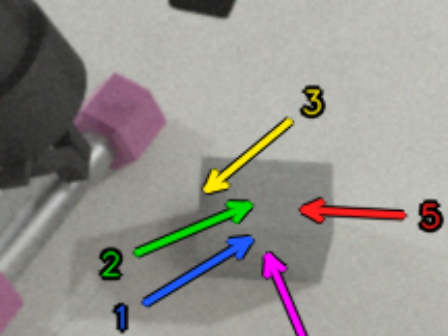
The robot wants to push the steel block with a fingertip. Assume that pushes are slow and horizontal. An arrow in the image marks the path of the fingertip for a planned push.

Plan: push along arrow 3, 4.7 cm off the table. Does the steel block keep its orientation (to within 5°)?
No
